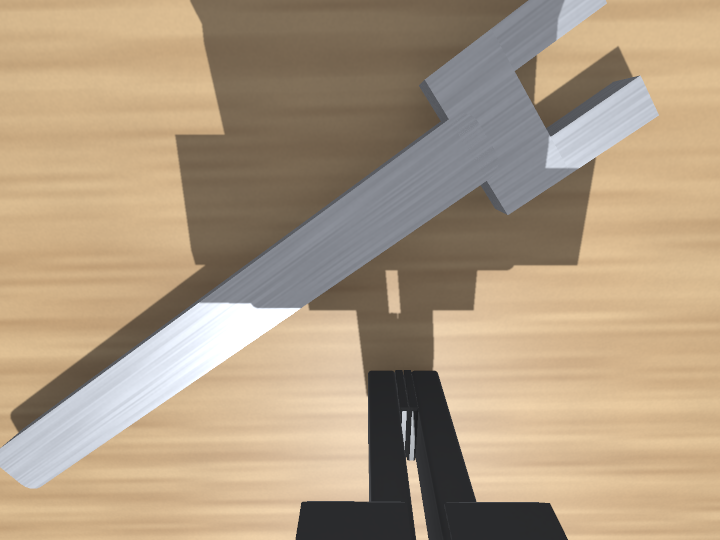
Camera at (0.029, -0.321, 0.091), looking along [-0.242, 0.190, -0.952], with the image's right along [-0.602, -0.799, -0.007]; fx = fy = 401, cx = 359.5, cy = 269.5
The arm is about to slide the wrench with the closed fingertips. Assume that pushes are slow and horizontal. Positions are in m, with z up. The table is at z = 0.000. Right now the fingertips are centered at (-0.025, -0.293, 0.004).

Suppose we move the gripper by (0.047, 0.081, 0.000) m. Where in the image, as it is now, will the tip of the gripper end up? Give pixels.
(44, 428)

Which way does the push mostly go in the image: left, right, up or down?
left

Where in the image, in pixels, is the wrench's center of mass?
(293, 270)

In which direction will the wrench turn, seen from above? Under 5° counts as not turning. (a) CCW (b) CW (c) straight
b
